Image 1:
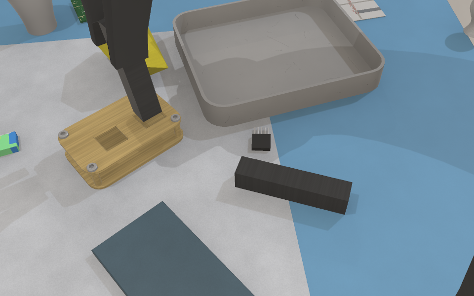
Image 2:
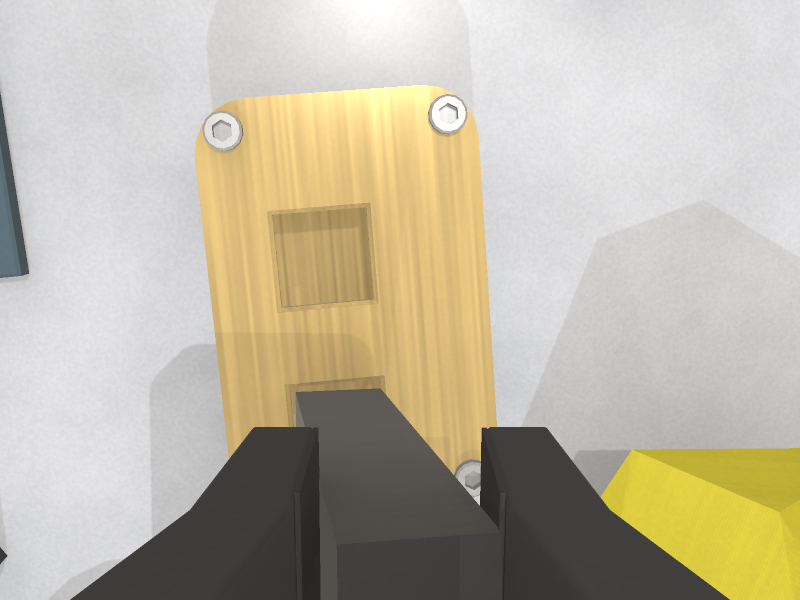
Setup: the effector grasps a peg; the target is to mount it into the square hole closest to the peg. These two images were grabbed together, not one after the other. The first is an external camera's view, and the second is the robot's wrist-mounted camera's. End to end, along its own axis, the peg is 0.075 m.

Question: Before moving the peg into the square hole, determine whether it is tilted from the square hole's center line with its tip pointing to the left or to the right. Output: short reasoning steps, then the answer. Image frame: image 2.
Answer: Tip at [339, 432]
50 mm back along its center line: [380, 526]
If it were straight, that would be at [341, 554]
The difference has a component of 39.9 px to the right
At about 8.19 px/mm, that's 39.9 / 8.19 = 4.9 mm
Its rear end leans asin(4.9 / 50) = 6° that way, so its tip points to the left
Answer: left

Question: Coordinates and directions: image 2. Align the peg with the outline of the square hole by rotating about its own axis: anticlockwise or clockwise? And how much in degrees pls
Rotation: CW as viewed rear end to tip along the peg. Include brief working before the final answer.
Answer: Across its tip, its midline runs from [296, 434] to [381, 429]
Matched to the square hole, that would run from [296, 437] to [380, 426]
So it's rolled about 4° clockwise
Answer: 4° anticlockwise

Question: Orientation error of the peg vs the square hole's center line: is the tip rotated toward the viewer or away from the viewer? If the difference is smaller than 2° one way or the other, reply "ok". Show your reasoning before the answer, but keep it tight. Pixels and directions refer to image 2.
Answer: Tip at [339, 432]
50 mm back along its center line: [380, 526]
If it were straight, that would be at [341, 554]
The difference has a component of 25.6 px toward the viewer
At about 7.76 px/mm, that's 25.6 / 7.76 = 3.3 mm
Its rear end leans asin(3.3 / 50) = 4° that way, so its tip points away from the viewer
Answer: away

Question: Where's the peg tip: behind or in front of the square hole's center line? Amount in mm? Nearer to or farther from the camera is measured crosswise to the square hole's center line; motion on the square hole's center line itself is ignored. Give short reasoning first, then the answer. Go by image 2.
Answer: Image 2: tip at [339, 432], square hole at [339, 428]
Image 1: tip at [147, 111], square hole at [149, 115]
Let g be the gap along the axis, d the offset away from image 2's camera, and s the offset to the right in image 2
s ≈ -0.1 mm
In image 2 it looks 0.7 mm out along the axis: 0.29 g + 0.96 d = 0.7
In image 1 it looks 3.1 mm out along the axis: 0.72 g + 0.25 d + 0.64 s = 3.1
Solving: g = 4.6 mm, d = -0.7 mm
Answer: 0.7 mm in front
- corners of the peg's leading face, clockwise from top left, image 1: [133, 111], [151, 101], [162, 111], [143, 122]
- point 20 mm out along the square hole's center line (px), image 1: [144, 95]
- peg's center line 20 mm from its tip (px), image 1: [139, 90]
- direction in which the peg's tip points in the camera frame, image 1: [0.13, 0.68, 0.72]
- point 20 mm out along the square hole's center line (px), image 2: [339, 464]
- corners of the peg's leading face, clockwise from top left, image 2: [295, 391], [380, 388], [381, 471], [297, 476]
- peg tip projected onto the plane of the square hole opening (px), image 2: [338, 424]
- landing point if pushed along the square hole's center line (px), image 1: [148, 116]

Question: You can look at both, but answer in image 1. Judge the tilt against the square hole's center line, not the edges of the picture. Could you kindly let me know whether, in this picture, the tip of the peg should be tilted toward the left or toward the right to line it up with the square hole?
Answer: The tip should be tilted toward the left.

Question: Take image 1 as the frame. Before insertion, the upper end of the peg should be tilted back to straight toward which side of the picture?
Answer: Right
